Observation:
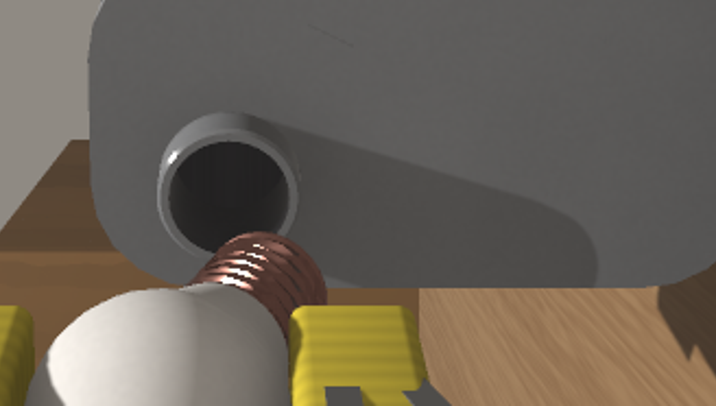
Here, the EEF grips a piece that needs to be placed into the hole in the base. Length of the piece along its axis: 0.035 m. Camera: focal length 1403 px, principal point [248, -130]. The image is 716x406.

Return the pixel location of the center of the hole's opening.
[229, 198]
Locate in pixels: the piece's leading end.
[269, 289]
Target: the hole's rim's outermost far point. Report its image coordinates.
[229, 254]
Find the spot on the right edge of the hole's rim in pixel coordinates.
[289, 198]
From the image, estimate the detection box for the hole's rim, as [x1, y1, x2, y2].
[168, 141, 289, 254]
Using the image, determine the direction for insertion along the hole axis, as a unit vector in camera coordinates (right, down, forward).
[0.00, -0.19, 0.98]
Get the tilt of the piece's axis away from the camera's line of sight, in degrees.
32°
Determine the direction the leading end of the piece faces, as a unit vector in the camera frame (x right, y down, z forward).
[0.35, -0.15, 0.92]
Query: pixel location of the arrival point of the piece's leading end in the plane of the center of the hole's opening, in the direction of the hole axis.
[266, 199]
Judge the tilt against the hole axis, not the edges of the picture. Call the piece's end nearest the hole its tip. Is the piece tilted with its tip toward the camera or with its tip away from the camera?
It's tilted 2° with its tip away from the camera.
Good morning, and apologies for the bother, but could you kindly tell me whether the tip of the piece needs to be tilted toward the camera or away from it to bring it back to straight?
Toward
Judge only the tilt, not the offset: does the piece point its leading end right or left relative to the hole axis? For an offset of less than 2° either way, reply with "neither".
right
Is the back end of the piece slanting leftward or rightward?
It slants leftward.
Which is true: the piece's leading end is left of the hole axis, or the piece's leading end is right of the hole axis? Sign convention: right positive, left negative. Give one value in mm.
4
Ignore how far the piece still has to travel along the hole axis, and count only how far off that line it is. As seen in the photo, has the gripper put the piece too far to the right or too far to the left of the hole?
It has put it too far to the right.
